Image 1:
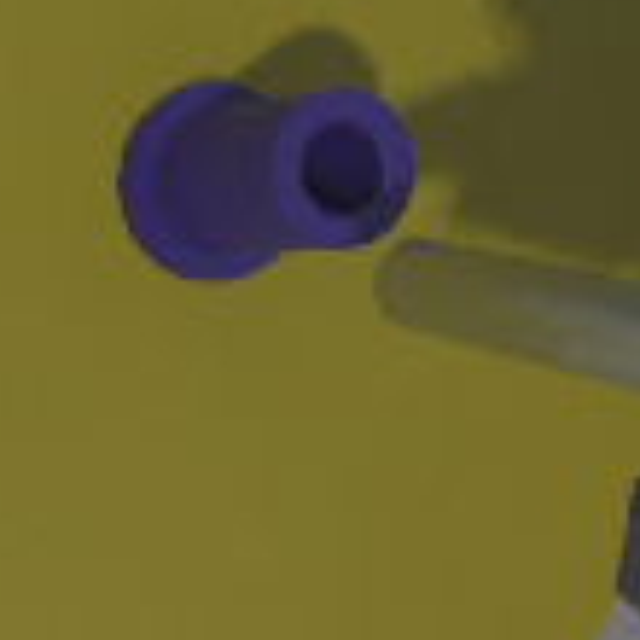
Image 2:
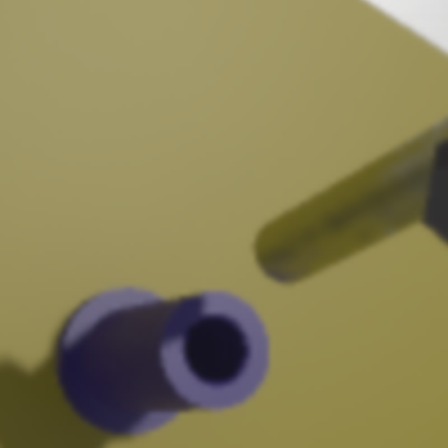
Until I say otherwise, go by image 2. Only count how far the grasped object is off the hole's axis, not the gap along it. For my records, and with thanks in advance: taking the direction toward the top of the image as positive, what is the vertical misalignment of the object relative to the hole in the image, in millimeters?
+7.3 mm
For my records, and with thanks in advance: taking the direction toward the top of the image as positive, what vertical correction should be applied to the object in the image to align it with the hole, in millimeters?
-7.3 mm
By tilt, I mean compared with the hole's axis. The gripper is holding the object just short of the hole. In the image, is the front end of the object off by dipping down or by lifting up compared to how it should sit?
down
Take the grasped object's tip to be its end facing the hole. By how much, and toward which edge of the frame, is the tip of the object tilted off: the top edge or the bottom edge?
8° toward the bottom edge
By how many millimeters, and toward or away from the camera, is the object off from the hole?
2.2 mm away from the camera.
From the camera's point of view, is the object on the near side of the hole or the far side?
The far side.
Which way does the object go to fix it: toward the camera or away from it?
Toward the camera, 2.2 mm.
